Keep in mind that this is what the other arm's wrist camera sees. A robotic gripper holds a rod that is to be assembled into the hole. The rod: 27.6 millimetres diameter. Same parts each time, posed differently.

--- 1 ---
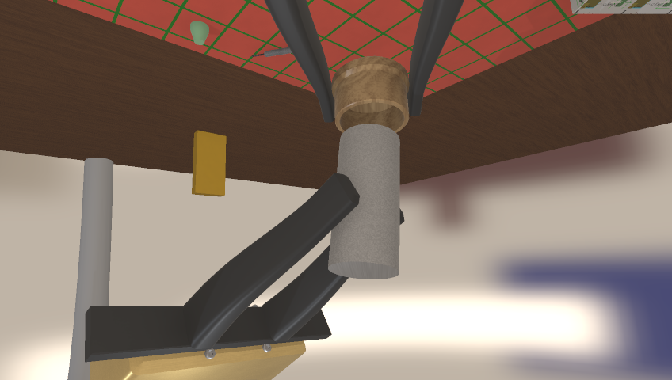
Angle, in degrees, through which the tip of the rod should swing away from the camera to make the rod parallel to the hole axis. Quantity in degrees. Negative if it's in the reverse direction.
-5.9
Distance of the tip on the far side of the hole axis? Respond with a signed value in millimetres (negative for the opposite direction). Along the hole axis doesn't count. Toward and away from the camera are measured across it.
-2
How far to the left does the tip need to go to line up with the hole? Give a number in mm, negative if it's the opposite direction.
-1

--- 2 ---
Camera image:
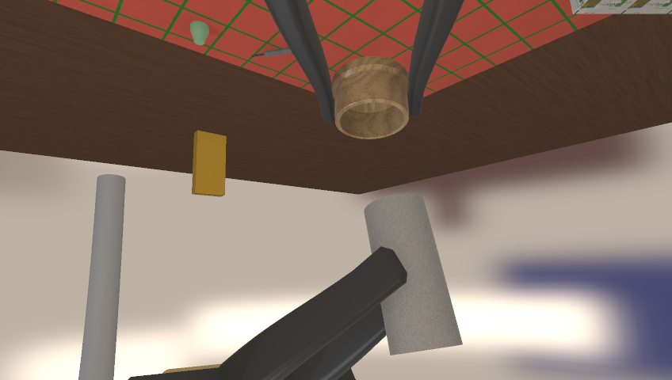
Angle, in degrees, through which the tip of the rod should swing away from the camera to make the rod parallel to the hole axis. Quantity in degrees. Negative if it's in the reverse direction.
-3.8
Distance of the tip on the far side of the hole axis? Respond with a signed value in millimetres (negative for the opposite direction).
8
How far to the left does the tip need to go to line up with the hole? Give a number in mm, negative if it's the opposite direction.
8

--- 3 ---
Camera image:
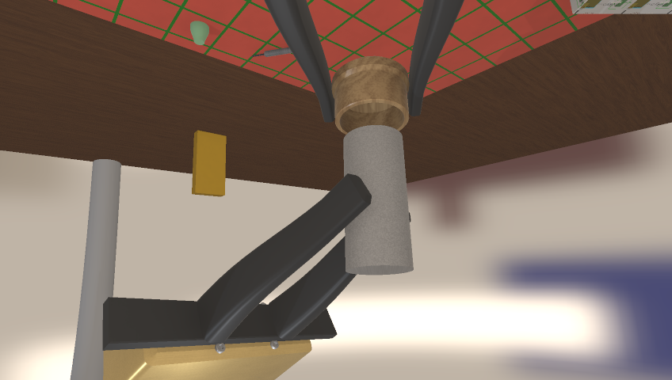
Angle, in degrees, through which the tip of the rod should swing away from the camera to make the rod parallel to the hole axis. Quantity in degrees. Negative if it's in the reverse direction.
0.0
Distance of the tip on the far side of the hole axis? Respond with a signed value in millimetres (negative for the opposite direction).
0
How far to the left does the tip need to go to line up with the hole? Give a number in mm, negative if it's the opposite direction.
0

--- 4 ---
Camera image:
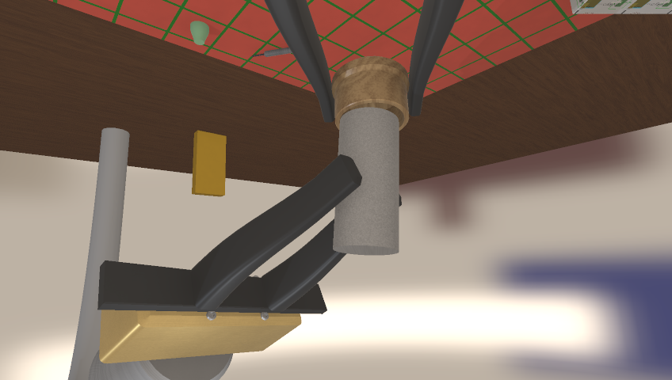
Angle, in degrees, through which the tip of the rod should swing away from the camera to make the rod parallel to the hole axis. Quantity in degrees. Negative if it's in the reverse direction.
2.6
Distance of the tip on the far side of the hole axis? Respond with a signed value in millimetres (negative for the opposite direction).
-3
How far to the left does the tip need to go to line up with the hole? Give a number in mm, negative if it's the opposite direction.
-1

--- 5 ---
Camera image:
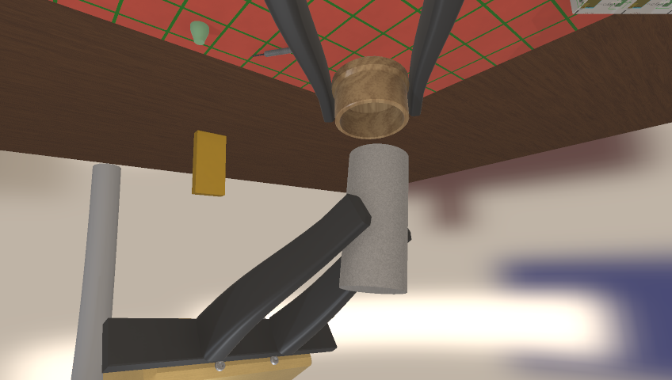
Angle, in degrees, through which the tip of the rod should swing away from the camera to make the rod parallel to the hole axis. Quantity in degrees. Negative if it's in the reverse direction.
-0.8
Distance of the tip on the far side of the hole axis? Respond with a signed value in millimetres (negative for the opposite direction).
3
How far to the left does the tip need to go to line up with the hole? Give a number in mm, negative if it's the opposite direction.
2

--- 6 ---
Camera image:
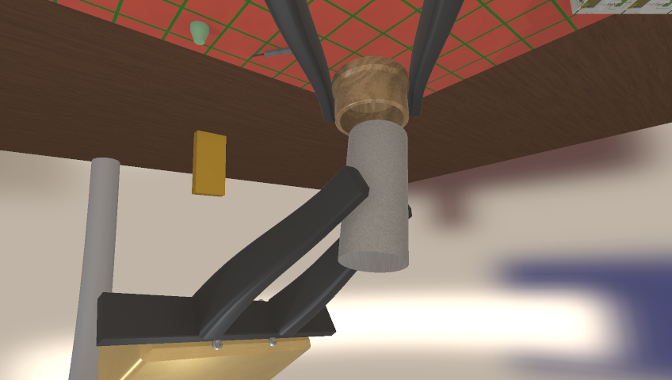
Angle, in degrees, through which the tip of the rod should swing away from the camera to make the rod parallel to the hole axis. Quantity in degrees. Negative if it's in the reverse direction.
-7.9
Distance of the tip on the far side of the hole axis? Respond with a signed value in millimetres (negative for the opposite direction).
1
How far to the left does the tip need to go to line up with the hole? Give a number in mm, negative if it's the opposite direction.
2

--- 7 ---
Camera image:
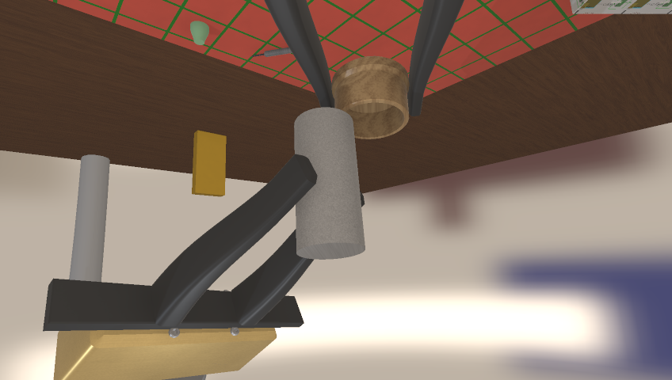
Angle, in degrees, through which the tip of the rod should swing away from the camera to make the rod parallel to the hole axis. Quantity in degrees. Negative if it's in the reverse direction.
-2.3
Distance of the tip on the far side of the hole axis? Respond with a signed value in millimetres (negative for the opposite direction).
-4
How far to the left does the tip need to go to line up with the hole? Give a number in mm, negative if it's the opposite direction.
-23

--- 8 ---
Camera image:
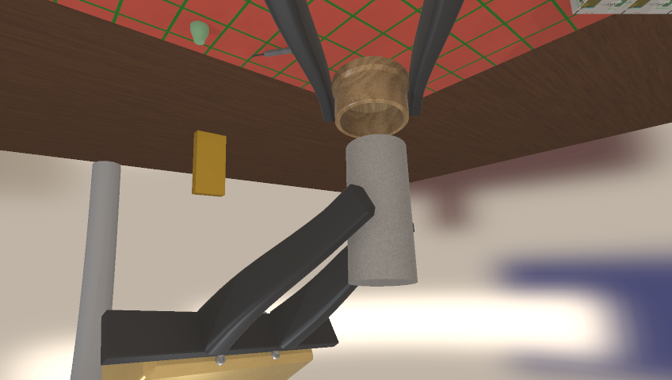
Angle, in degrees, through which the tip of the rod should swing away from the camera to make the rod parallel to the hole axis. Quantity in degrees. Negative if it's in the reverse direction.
0.0
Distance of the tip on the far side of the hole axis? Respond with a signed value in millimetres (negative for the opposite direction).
-1
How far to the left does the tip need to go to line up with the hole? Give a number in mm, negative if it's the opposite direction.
1
